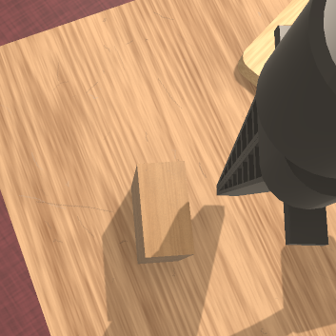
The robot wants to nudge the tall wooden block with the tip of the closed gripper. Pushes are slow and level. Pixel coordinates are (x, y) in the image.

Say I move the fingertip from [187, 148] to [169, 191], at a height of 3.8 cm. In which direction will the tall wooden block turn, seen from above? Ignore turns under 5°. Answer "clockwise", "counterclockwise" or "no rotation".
no rotation
